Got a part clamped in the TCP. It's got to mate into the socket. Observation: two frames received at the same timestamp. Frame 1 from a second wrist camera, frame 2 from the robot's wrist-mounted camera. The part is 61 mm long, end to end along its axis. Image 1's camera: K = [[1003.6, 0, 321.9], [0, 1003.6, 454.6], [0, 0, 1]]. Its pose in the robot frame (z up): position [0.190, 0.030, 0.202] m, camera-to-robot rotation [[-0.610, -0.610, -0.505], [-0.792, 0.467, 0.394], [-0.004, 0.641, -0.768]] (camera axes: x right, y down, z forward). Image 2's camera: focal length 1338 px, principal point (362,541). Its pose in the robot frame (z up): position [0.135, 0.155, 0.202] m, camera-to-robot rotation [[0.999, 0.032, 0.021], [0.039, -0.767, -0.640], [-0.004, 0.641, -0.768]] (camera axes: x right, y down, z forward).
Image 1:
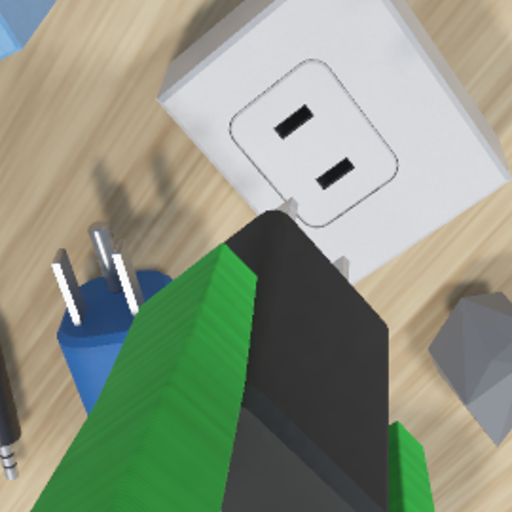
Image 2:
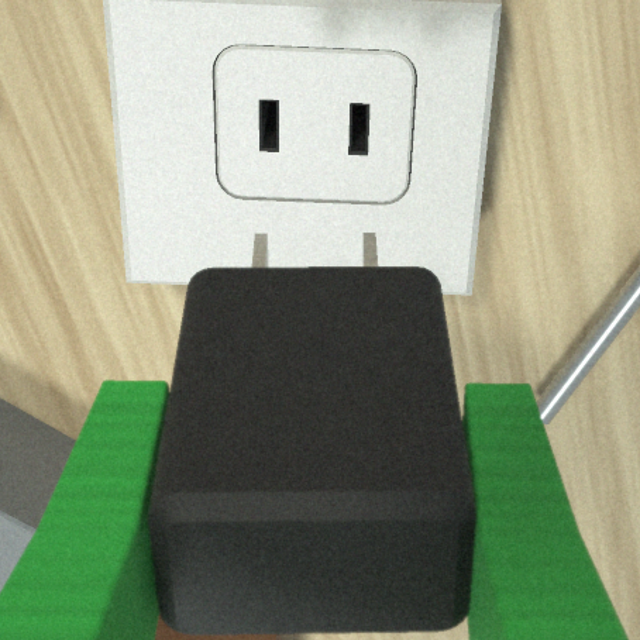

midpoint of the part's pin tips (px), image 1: (306,239)
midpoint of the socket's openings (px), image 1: (314,148)
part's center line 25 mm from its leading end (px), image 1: (295,324)
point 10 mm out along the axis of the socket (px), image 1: (314,170)
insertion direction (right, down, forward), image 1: [0.00, -0.64, 0.77]
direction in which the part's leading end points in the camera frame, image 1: [0.05, -0.64, 0.77]
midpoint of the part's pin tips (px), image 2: (315,256)
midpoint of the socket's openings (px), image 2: (314,127)
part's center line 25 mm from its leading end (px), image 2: (315,362)
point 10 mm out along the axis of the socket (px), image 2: (311,157)
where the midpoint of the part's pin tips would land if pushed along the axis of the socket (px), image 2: (324,127)
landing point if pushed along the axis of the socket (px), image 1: (309,143)

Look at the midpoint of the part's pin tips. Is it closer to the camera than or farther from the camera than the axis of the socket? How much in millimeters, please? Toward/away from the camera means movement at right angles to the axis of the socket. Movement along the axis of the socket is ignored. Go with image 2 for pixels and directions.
0.2 mm closer

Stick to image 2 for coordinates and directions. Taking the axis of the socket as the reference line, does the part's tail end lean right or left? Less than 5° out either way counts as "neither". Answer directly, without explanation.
neither

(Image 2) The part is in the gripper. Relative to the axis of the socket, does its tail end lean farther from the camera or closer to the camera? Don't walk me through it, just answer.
closer

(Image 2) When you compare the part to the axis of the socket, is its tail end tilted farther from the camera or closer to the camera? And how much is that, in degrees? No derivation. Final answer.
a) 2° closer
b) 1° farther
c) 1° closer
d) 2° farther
a

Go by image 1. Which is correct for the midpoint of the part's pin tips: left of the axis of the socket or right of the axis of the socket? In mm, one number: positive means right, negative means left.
-1.0

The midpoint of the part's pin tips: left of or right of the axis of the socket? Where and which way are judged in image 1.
left
